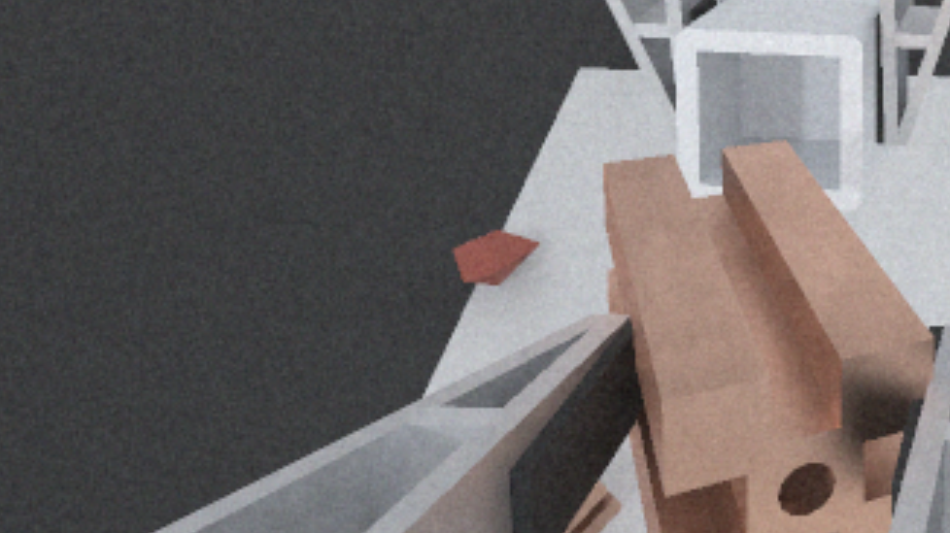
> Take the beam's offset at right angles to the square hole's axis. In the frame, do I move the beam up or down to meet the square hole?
up
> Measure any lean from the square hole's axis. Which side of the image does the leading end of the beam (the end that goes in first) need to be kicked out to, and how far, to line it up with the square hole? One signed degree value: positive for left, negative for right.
-27.7°
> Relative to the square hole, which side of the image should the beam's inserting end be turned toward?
Right
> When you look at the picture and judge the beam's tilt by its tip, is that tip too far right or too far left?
The tip is too far left.
